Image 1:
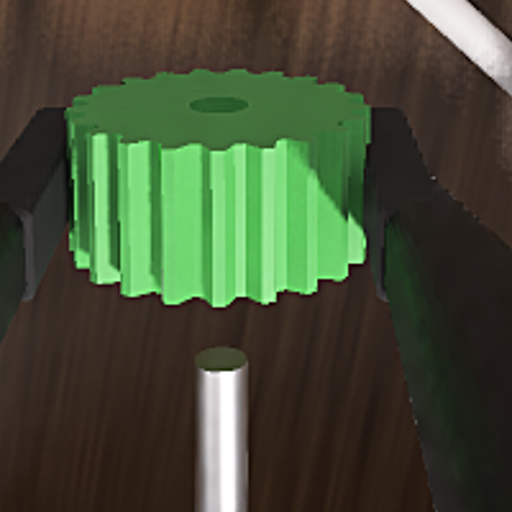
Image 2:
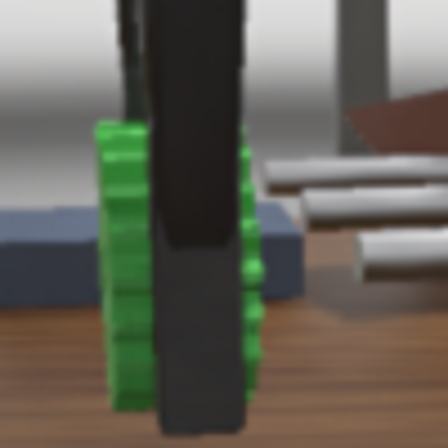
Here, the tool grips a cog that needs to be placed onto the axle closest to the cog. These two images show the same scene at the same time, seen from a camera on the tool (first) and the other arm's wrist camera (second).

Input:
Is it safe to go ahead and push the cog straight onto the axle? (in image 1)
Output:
Yes. It's lined up and straight, so push it straight on.
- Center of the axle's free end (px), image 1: [220, 359]
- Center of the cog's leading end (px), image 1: [219, 241]
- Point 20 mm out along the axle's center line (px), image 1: [219, 196]
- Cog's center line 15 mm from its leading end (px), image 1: [218, 115]
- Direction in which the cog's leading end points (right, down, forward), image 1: [0.00, 0.98, 0.18]
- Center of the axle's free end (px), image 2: [358, 258]
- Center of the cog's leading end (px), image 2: [241, 264]
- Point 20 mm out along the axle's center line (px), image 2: [195, 265]
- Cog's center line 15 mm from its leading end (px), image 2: [115, 269]
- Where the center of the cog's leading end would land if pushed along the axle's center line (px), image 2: [358, 260]
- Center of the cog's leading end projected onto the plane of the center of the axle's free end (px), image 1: [220, 358]
